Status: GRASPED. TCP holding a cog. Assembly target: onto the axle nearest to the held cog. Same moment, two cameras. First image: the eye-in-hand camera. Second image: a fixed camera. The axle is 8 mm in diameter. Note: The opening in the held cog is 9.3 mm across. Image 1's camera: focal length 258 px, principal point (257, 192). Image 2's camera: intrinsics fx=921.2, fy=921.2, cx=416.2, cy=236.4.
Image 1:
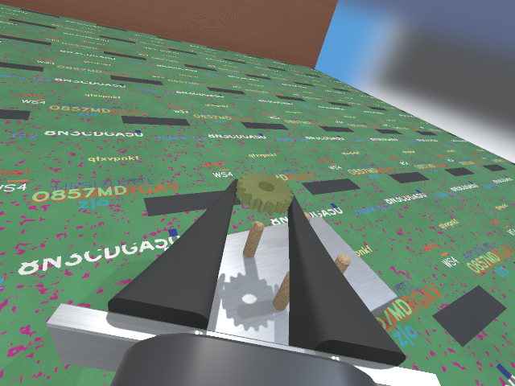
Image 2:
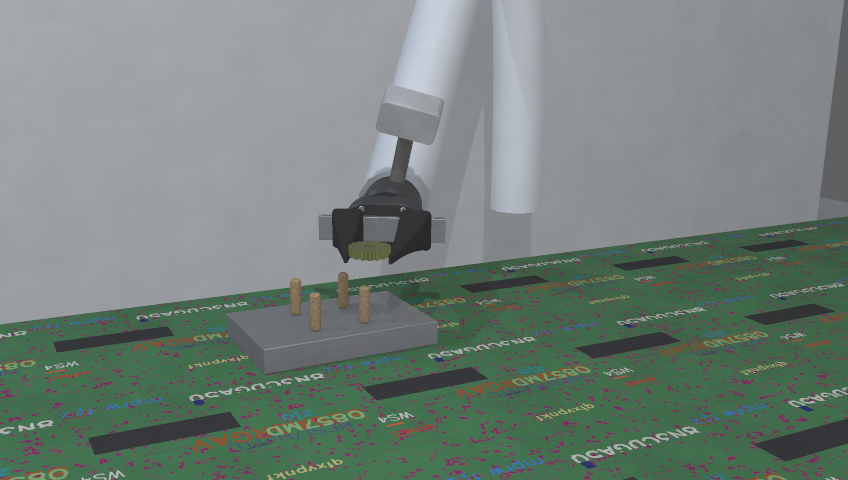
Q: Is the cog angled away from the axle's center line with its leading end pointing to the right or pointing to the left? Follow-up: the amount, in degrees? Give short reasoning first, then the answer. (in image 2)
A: Leading end at (369, 255)
10 mm back along its center line: (369, 241)
If it were straight, that would be at (369, 241)
The difference has a component of 0.1 px to the left
At about 1.39 px/mm, that's 0.1 / 1.39 = 0.1 mm
Its rear end leans asin(0.1 / 10) = 1° that way, so its leading end points to the right
=> Right, 1 deg
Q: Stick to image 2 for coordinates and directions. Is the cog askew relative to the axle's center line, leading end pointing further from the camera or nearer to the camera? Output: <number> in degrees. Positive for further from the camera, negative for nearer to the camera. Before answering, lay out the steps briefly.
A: If it were straight, the cog would be seen about 75° from end-on
It's seen about 74° from end-on
Its rear end leans 75 - 74 = 1° nearer to the camera, so its leading end points further from the camera
=> 1
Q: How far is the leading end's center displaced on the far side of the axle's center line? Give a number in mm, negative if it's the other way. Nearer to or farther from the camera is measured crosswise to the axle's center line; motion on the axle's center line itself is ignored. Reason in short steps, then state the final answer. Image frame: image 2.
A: Image 2: leading end at (369, 255), axle at (364, 286)
Image 1: leading end at (262, 196), axle at (258, 224)
Let g be the gap along the axis, d the offset away from image 2's camera, and s the offset to the right in image 2
s ≈ 3.5 mm
In image 2 it looks 22.5 mm out along the axis: 0.96 g + 0.29 d = 22.5
In image 1 it looks 14.8 mm out along the axis: 0.76 g - 0.62 d - 0.18 s = 14.8
Solving: g = 22.6 mm, d = 2.8 mm
=> 2.8
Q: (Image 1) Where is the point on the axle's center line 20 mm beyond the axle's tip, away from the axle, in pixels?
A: (267, 198)
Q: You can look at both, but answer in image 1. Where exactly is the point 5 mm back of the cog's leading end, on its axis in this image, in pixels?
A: (265, 189)
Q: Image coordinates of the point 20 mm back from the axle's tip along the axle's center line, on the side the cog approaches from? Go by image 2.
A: (364, 259)
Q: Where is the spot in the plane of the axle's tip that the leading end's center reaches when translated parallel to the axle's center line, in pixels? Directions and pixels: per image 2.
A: (369, 285)
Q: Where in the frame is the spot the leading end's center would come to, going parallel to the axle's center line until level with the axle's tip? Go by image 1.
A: (253, 226)
